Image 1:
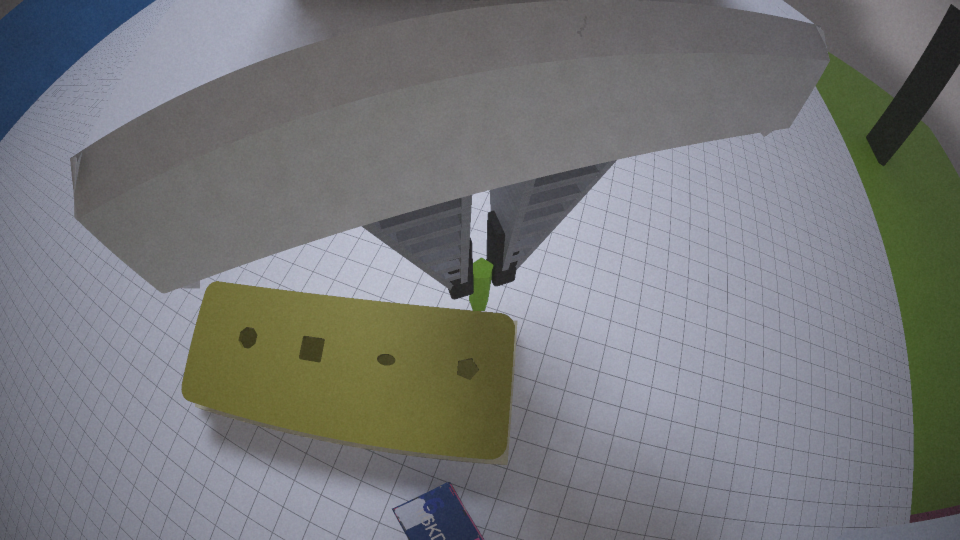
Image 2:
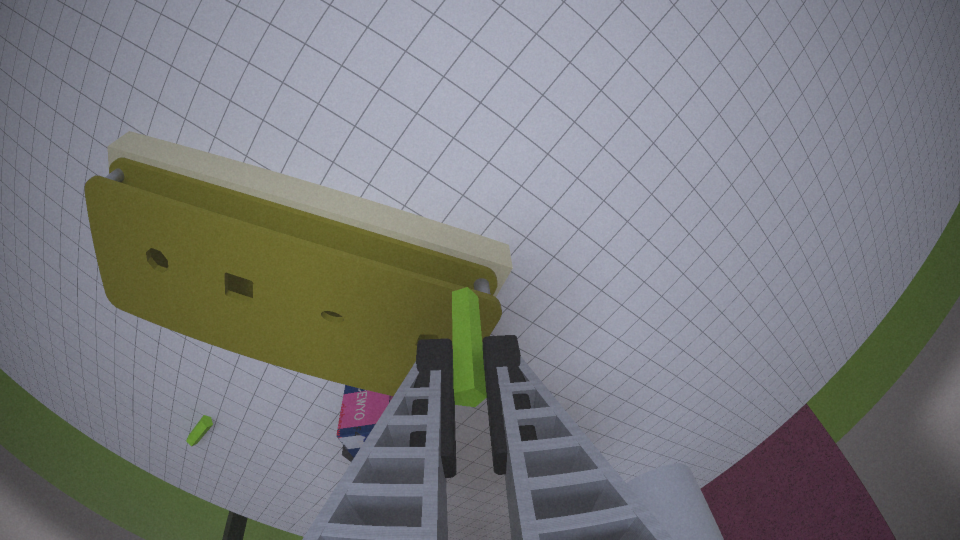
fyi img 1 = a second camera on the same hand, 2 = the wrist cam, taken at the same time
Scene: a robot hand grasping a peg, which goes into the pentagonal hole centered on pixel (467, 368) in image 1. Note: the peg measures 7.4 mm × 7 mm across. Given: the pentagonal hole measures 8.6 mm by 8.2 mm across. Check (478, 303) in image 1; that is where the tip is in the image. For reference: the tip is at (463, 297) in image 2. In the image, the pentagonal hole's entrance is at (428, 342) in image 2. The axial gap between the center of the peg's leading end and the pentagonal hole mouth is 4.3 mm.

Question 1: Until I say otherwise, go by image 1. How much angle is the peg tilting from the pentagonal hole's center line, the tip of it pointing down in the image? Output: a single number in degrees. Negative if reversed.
0
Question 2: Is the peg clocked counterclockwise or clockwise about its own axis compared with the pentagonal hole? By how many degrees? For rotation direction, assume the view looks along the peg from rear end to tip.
24 degrees counterclockwise
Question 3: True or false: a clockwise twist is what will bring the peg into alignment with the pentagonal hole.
True
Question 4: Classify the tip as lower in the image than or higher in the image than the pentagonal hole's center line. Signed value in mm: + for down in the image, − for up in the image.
-24.6
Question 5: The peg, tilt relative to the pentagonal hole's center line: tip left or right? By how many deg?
0 degrees
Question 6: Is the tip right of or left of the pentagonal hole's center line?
right
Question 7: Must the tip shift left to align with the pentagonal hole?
yes
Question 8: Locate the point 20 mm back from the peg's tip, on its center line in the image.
(480, 283)
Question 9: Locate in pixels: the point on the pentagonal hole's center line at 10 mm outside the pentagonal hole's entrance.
(467, 363)
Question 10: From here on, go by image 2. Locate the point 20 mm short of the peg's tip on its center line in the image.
(466, 353)
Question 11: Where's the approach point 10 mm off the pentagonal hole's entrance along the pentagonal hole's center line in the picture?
(427, 366)
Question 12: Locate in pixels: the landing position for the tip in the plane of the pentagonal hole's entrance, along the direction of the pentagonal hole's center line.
(463, 287)
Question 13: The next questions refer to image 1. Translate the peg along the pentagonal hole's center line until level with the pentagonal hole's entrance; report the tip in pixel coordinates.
(478, 307)
